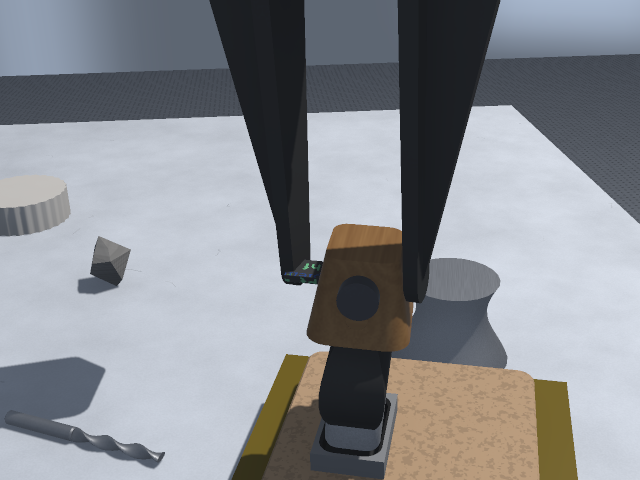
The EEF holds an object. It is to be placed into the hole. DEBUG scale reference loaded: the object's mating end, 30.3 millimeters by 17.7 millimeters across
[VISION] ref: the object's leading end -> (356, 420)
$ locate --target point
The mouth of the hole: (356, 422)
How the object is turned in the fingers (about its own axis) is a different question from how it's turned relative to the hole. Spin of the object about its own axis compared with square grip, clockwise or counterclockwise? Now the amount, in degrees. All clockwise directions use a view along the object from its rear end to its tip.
counterclockwise, 12°
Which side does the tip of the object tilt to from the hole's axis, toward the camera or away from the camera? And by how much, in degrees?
0°
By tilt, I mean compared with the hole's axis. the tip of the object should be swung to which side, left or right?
right
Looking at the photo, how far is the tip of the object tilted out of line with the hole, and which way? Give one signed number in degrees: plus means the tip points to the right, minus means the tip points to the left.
-2°
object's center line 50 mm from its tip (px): (363, 288)
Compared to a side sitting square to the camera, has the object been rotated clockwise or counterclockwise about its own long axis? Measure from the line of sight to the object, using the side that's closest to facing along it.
clockwise
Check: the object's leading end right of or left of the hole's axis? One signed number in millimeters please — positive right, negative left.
0.0
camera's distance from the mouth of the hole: 27.8 cm
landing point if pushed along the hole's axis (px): (356, 422)
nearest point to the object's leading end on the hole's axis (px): (356, 420)
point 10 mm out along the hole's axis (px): (356, 397)
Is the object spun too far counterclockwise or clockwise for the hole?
Counterclockwise
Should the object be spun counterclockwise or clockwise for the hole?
Clockwise
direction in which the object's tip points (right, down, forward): [-0.02, 0.90, 0.43]
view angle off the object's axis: 52°
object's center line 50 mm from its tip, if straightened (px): (356, 287)
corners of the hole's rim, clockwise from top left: (337, 391), (389, 397), (377, 456), (319, 449)
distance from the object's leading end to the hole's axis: 0.0 mm
